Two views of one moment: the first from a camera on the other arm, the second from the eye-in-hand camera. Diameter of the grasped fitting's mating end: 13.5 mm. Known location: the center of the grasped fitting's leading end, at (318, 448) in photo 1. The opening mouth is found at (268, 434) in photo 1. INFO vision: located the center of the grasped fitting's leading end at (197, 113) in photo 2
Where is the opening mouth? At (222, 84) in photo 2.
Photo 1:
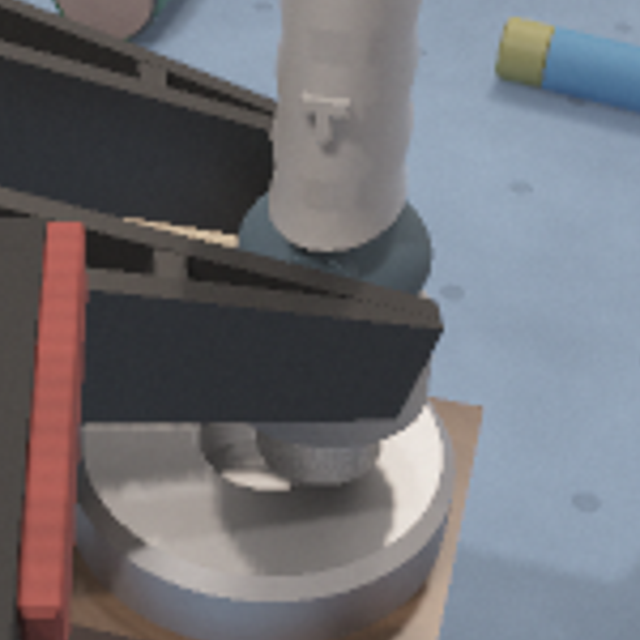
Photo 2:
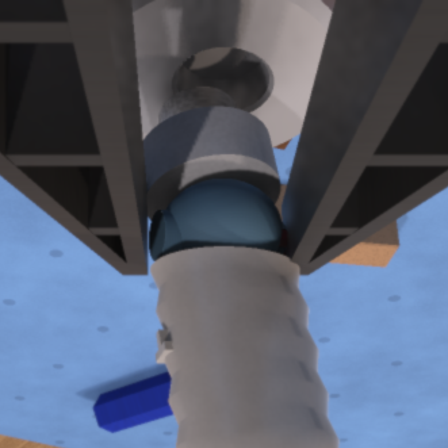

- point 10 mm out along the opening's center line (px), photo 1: (273, 366)
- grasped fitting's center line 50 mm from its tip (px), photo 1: (351, 12)
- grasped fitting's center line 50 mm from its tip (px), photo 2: (247, 381)
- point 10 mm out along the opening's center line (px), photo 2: (224, 132)
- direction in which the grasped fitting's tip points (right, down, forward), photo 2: [-0.14, -0.87, 0.47]
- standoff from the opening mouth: 1.8 mm
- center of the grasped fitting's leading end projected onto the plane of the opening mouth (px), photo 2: (196, 105)
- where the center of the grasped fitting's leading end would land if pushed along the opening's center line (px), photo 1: (317, 459)

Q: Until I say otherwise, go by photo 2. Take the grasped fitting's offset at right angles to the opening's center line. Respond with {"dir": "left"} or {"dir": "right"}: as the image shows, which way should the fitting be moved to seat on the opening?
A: {"dir": "right"}

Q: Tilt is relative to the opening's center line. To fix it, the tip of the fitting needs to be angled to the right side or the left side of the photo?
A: It needs to be angled to the right side.

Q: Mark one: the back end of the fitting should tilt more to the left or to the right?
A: left

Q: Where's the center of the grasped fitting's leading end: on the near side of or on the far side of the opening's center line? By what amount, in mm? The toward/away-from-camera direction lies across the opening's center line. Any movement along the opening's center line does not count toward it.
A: far side, 4.8 mm
